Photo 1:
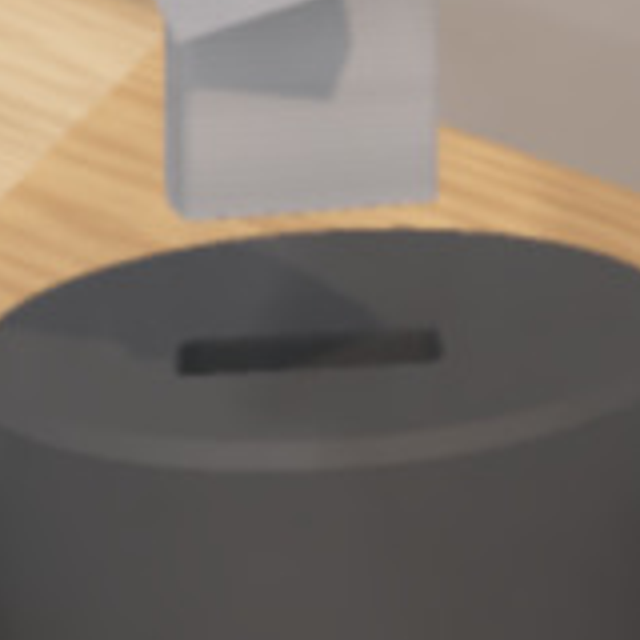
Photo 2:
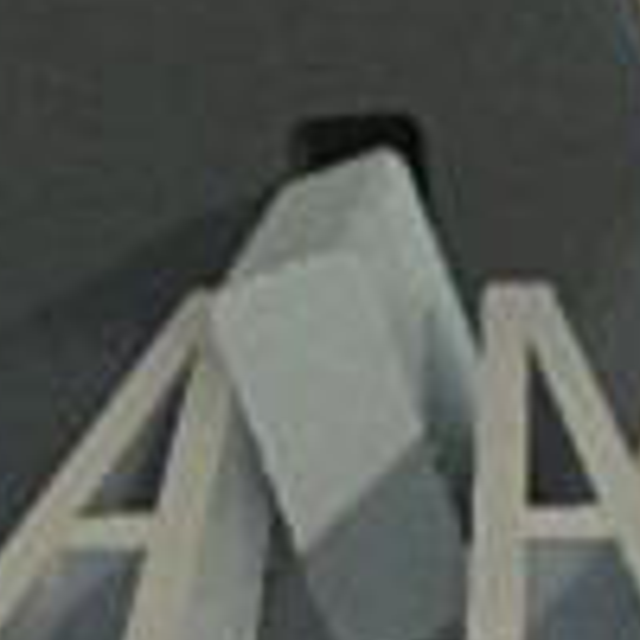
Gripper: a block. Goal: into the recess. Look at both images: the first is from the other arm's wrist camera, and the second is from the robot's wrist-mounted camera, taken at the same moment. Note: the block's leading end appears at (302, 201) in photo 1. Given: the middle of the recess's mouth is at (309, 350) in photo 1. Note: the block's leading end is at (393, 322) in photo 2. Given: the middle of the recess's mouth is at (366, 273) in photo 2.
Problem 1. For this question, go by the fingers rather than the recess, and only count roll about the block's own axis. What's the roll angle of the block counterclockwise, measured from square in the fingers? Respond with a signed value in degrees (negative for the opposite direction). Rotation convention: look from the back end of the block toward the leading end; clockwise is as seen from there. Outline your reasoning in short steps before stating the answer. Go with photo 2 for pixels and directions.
Across its leading end, its midline runs from (330, 346) to (456, 297)
Square in the fingers, that would run from (325, 323) to (461, 321)
So it's rolled about 20° counterclockwise
Final answer: 20
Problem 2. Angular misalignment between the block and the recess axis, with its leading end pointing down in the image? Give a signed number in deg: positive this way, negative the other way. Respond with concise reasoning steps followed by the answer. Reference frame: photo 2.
Leading end at (393, 322)
20 mm back along its center line: (350, 443)
If it were straight, that would be at (363, 460)
The difference has a component of 17.1 px up in the image
At about 25.1 px/mm, that's 17.1 / 25.1 = 0.7 mm
Its back end leans asin(0.7 / 20) = 2° that way, so its leading end points down in the image
Final answer: 2
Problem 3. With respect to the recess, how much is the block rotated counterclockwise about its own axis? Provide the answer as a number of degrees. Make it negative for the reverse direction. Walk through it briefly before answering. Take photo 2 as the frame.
Across its leading end, its midline runs from (330, 346) to (456, 297)
Matched to the recess, that would run from (325, 327) to (461, 317)
So it's rolled about 17° counterclockwise
Final answer: 17
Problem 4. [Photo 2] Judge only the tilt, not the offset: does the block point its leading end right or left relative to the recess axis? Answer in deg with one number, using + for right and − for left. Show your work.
Leading end at (393, 322)
20 mm back along its center line: (350, 443)
If it were straight, that would be at (363, 460)
The difference has a component of 13.0 px left
At about 25.17 px/mm, that's 13.0 / 25.17 = 0.5 mm
Its back end leans asin(0.5 / 20) = 1° that way, so its leading end points right
Final answer: 1
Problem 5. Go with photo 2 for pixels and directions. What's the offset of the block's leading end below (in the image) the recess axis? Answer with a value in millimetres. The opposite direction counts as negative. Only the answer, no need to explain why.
-0.2
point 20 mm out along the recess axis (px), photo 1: (294, 18)
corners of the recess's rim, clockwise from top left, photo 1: (180, 340), (439, 326), (444, 362), (169, 377)
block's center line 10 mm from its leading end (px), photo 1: (301, 30)
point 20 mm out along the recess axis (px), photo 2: (334, 394)
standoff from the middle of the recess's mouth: 9.5 mm
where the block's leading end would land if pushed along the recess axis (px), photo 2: (404, 270)
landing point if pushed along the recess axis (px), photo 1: (309, 361)
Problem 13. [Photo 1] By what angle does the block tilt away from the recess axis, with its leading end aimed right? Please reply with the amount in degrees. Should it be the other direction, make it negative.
-2
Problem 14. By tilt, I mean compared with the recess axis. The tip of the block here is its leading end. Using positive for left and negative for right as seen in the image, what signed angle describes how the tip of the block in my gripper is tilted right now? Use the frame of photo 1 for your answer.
2°
